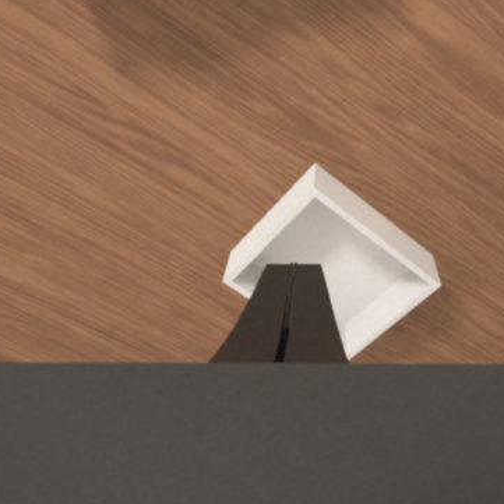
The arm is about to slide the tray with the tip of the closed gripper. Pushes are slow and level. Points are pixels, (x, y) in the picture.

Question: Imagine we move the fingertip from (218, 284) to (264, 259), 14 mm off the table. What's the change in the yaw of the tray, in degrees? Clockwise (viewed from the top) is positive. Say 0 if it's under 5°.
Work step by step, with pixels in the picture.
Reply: In the picture, it goes mostly right.
The center of mass is at (331, 263).
The push's line passes above the center of mass.
Pushing right, above the center of mass, turns it clockwise.
Answer: 19
